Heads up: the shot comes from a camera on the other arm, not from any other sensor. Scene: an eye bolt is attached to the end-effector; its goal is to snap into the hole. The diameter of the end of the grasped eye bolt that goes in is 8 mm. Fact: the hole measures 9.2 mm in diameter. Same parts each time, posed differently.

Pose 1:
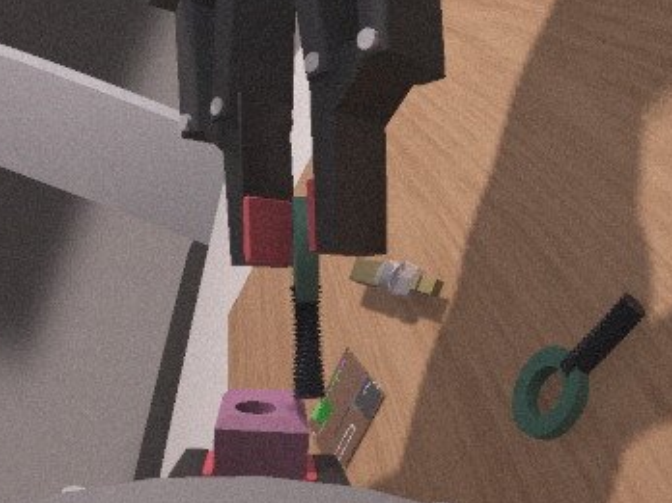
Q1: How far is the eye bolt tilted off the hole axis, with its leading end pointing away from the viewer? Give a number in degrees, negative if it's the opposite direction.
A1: -10

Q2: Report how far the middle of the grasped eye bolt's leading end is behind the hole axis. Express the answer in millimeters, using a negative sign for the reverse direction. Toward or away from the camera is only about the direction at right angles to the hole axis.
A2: 7.0

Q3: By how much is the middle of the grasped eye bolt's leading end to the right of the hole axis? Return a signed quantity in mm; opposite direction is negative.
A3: 11.9

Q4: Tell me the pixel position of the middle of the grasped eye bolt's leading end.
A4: (309, 397)

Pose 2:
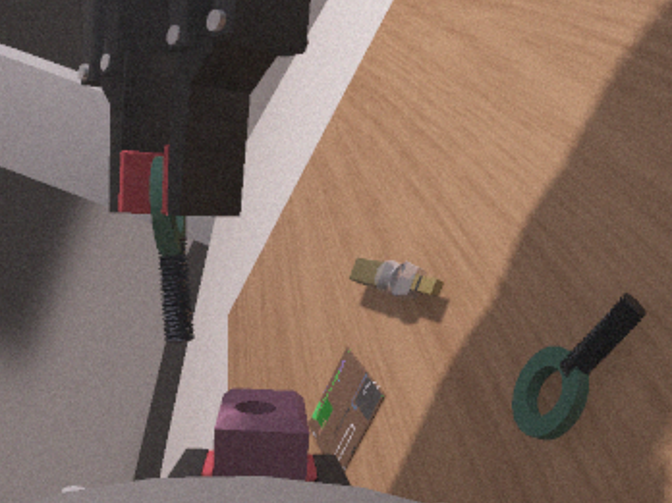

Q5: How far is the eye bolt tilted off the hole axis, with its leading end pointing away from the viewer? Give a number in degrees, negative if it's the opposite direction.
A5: 0

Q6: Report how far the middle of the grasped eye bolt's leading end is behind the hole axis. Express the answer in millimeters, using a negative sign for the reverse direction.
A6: 24.3

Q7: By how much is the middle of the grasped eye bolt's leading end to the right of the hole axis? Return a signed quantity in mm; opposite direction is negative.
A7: -18.2

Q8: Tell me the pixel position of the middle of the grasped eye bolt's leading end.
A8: (179, 339)

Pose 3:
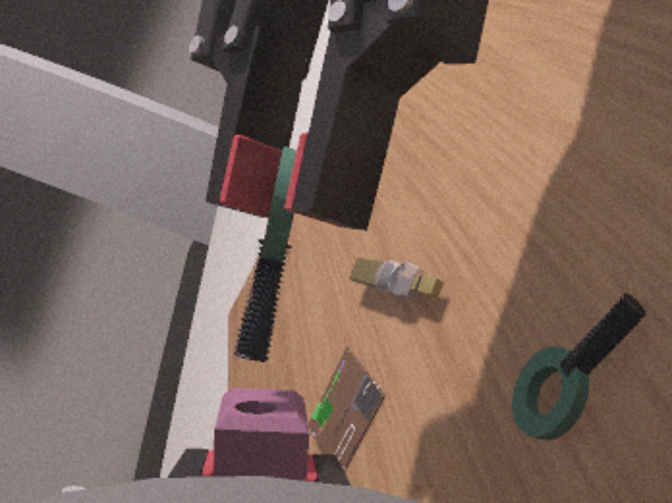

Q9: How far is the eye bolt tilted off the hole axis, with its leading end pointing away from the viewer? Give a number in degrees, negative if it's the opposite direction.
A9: -5

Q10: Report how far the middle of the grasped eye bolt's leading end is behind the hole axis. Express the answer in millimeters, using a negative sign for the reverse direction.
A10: 1.2

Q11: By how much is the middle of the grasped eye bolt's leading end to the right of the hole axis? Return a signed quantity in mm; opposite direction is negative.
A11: -1.5

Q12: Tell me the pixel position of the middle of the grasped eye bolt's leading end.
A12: (250, 357)

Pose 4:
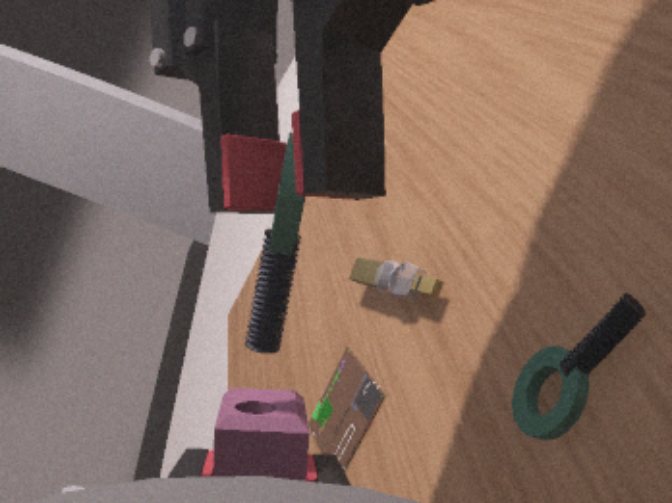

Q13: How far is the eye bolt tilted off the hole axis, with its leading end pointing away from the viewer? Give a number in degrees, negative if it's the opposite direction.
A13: 9

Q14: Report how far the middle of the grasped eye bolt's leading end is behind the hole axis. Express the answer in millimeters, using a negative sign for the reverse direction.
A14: 1.8

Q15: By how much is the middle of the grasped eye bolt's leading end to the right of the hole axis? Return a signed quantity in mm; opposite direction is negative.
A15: 0.9

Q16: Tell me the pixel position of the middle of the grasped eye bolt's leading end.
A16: (262, 347)

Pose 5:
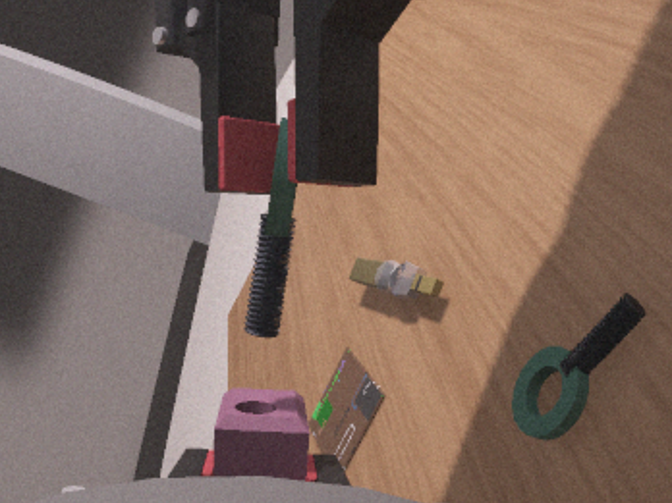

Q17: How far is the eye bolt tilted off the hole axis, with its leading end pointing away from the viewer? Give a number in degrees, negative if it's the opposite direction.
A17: 6

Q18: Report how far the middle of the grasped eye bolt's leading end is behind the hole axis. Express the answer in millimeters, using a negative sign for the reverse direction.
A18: 2.8

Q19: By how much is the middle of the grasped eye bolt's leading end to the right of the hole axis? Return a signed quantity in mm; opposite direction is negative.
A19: 0.5

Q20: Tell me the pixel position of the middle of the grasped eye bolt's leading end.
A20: (261, 332)

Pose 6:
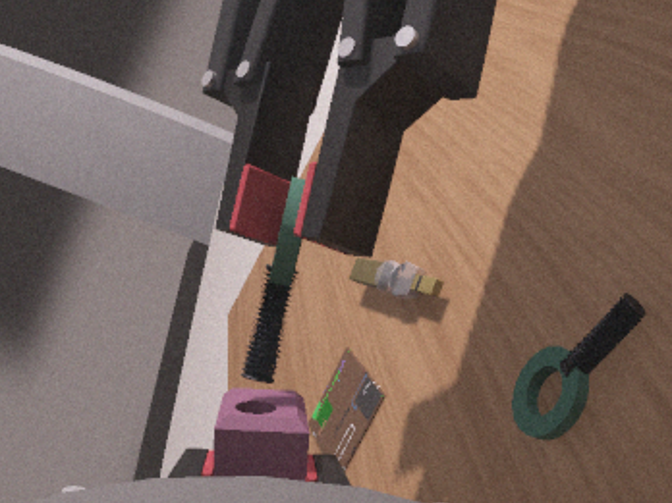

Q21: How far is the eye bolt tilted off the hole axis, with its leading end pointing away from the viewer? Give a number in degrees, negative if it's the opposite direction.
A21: -9

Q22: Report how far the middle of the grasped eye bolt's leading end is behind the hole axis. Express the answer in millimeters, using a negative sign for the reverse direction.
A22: 4.4

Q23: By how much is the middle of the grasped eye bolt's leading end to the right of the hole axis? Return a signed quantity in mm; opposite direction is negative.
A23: 0.1

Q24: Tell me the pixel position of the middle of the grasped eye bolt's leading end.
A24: (256, 379)

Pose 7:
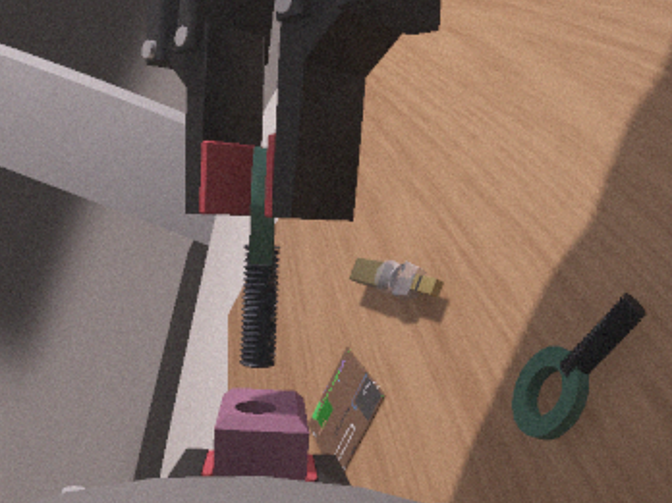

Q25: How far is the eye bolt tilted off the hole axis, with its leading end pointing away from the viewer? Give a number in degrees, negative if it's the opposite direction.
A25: 0

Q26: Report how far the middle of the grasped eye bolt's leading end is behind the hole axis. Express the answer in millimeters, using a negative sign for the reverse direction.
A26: 0.0

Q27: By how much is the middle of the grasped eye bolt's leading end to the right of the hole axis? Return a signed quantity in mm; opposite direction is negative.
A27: 0.0

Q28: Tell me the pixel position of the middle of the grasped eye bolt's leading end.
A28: (257, 364)

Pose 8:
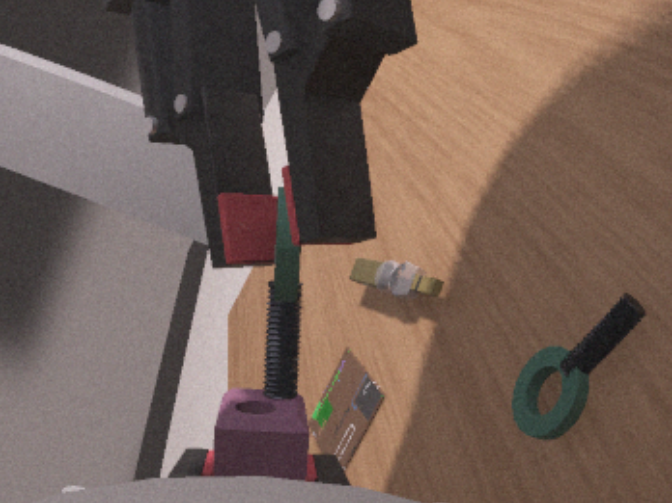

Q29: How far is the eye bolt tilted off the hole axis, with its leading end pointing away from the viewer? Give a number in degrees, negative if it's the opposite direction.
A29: 0

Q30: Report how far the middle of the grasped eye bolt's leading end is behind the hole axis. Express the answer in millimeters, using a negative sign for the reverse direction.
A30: 4.0

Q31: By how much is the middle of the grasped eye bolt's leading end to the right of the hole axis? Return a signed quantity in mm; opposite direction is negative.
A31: 5.3

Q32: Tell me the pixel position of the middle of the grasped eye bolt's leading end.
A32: (280, 395)
